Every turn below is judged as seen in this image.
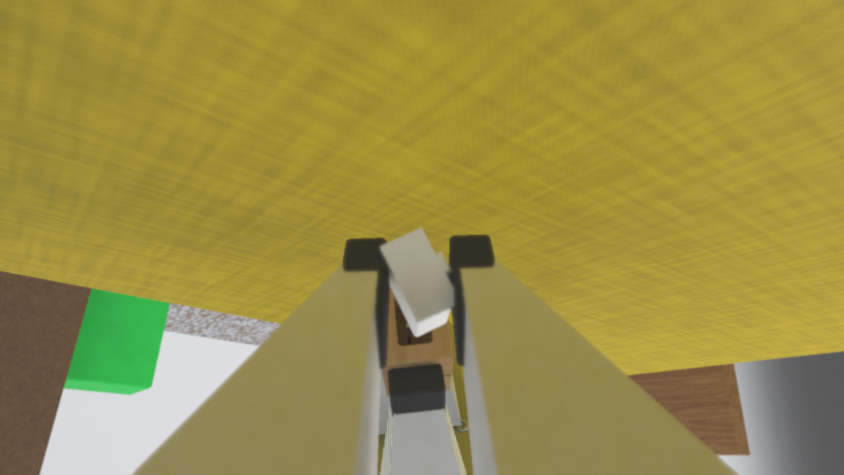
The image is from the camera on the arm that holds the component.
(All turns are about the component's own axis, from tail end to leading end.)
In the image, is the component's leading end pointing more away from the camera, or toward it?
away

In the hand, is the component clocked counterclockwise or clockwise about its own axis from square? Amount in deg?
counterclockwise, 24°

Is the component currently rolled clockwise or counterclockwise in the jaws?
counterclockwise
